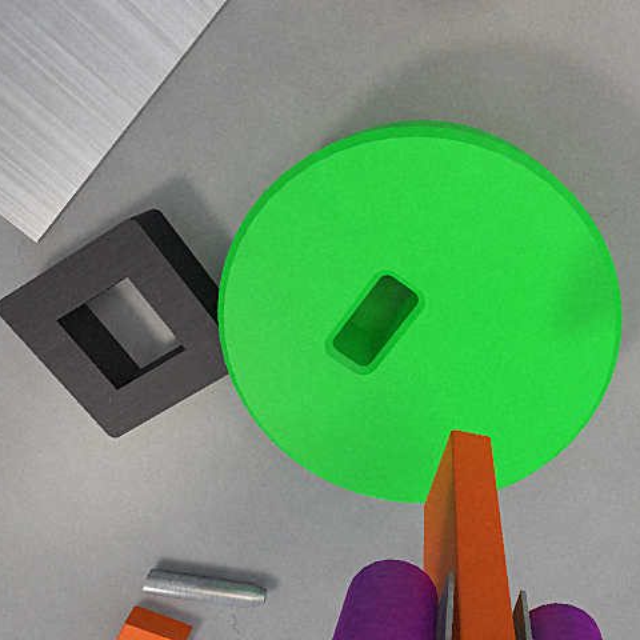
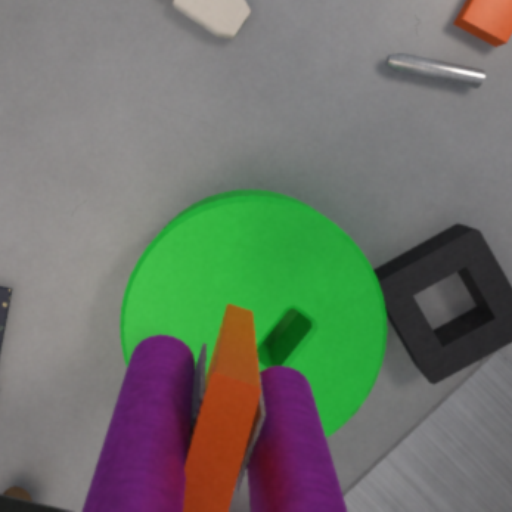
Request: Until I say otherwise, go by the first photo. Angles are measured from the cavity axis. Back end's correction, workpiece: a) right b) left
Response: b
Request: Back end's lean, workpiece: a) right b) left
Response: a
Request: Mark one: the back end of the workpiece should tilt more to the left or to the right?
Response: left
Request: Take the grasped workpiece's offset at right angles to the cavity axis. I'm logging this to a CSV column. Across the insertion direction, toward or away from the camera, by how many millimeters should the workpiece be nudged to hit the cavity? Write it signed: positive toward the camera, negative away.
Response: 12.1
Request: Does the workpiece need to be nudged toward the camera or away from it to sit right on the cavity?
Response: Toward it
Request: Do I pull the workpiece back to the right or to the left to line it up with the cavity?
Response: left
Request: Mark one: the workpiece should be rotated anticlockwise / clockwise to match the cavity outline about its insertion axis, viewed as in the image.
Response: clockwise
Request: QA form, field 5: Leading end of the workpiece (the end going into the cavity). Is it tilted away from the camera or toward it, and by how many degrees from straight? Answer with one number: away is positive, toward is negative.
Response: -9°
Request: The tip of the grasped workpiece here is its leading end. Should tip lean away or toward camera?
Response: away
